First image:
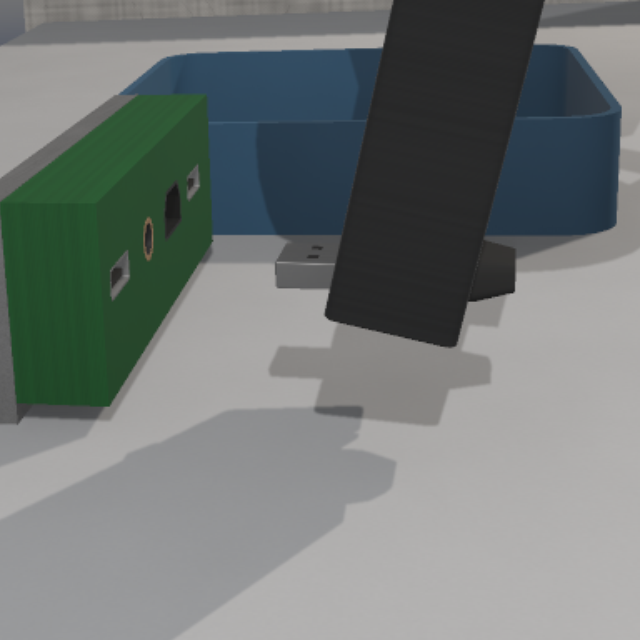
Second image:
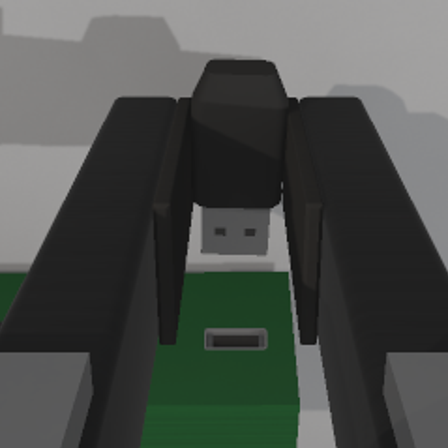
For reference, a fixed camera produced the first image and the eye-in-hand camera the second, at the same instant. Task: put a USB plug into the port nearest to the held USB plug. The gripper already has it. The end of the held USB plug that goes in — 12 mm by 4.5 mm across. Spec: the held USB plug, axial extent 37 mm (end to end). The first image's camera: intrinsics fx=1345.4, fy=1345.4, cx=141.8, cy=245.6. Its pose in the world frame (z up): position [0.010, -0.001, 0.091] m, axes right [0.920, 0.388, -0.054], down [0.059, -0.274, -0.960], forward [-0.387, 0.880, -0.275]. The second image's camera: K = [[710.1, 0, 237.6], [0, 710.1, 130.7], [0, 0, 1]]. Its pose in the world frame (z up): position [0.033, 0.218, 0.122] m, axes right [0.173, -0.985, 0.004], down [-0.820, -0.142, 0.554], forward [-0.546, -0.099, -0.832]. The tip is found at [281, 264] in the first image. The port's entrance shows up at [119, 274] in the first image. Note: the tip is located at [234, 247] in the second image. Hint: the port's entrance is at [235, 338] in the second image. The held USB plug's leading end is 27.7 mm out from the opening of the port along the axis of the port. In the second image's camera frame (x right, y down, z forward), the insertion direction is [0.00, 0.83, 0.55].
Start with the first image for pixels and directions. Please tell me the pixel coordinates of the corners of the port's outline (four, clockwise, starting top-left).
[127, 251], [128, 277], [112, 299], [110, 272]
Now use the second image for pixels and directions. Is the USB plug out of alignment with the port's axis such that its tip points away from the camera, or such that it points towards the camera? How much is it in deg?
0°
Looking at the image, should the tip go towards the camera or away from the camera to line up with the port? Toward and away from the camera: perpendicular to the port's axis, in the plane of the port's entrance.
Away
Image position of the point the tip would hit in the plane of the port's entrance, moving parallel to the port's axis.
[234, 347]
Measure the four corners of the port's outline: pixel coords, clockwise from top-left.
[206, 329], [264, 329], [265, 347], [205, 348]
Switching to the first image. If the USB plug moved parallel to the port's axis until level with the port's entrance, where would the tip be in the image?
[119, 262]
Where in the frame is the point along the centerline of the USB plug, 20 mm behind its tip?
[403, 267]
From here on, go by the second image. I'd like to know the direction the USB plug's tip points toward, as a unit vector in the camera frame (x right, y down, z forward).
[-0.03, 0.83, 0.55]
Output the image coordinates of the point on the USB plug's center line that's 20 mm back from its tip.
[237, 158]
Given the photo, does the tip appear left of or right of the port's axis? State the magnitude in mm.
0.2 mm left
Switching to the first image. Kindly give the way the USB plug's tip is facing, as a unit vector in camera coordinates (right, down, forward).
[-0.97, -0.02, 0.26]
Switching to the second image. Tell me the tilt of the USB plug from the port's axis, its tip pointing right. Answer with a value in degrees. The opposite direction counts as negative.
-2
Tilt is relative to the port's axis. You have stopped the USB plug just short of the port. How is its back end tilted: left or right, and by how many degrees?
Right, 2°
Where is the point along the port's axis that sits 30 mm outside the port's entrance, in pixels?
[235, 229]
